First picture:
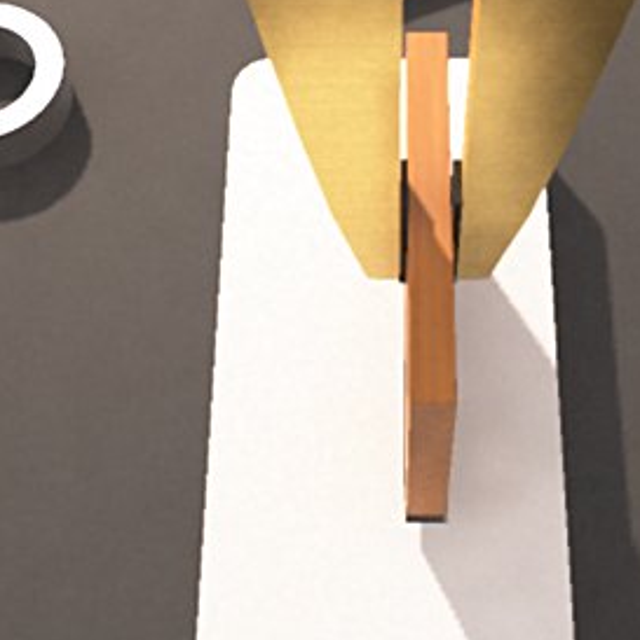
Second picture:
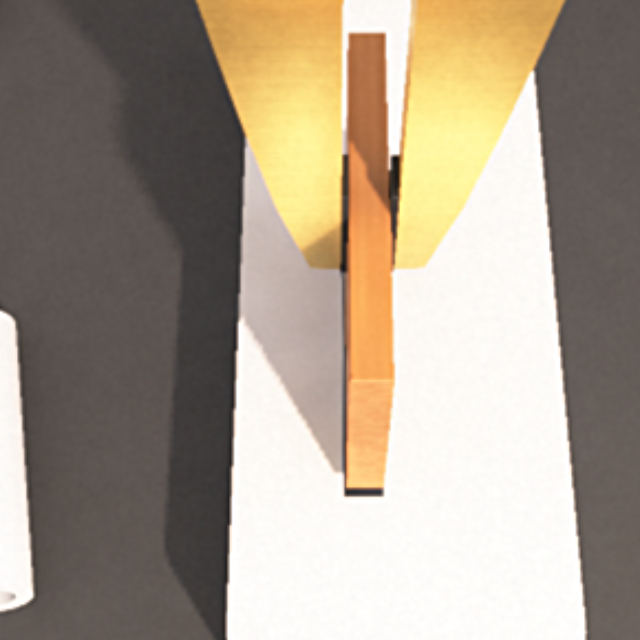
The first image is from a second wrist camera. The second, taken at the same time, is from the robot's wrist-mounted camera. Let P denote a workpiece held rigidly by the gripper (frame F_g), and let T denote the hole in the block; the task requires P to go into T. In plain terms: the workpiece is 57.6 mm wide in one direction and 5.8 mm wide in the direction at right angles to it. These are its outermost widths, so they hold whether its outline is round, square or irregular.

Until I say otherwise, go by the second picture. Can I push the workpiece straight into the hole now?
Yes. It's lined up and straight, so push it straight in.
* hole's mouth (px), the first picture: [424, 347]
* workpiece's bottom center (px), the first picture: [423, 340]
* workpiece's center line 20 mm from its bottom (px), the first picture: [426, 278]
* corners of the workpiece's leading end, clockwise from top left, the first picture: [403, 185], [439, 185], [445, 515], [405, 515]
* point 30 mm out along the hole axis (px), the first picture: [429, 253]
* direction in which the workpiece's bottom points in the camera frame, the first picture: [0.00, 0.49, 0.87]
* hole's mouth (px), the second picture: [361, 331]
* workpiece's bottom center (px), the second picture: [363, 322]
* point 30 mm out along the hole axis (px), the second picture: [365, 241]
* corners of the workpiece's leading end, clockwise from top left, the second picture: [344, 177], [377, 177], [384, 487], [346, 487]
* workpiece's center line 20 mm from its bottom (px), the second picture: [366, 264]
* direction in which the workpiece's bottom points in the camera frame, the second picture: [0.00, 0.49, 0.87]
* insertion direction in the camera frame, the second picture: [0.00, 0.49, 0.87]
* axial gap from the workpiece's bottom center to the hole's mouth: 2.9 mm
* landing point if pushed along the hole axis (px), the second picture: [362, 330]
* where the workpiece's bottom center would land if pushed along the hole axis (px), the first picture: [423, 348]
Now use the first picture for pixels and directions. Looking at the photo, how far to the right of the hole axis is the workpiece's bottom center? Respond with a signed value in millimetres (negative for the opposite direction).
-0.2
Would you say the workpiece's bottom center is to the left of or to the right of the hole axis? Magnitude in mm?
0.2 mm left
